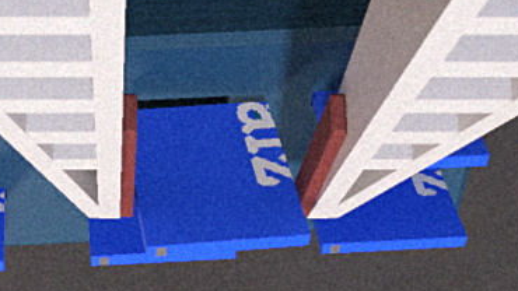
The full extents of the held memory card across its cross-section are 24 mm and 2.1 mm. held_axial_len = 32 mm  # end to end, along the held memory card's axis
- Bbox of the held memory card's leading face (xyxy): [120, 100, 266, 120]
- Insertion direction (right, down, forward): [-0.06, -0.74, 0.67]
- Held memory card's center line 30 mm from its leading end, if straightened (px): [215, 229]

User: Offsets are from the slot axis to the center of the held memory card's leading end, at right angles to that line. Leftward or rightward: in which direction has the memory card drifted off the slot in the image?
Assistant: Rightward

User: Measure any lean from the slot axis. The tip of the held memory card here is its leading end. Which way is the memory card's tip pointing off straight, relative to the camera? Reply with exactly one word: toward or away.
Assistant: toward
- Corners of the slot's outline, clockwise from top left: [80, 103], [229, 95], [228, 109], [81, 116]

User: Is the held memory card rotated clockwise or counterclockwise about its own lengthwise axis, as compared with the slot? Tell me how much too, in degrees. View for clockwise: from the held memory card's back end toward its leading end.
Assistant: Clockwise, 1°

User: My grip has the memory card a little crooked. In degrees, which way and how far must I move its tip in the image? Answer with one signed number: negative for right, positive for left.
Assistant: -3°

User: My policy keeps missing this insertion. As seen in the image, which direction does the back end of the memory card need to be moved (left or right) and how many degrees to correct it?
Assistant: Left, 3 degrees
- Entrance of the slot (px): [155, 106]

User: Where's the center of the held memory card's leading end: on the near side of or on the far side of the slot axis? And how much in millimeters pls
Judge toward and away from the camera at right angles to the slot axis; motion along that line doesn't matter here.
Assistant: Near side, 0.4 mm

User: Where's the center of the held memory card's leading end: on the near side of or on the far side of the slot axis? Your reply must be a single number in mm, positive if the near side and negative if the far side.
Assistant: +0.4
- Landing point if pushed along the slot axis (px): [190, 97]
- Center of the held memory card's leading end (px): [193, 110]
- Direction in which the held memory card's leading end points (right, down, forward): [-0.12, -0.77, 0.63]
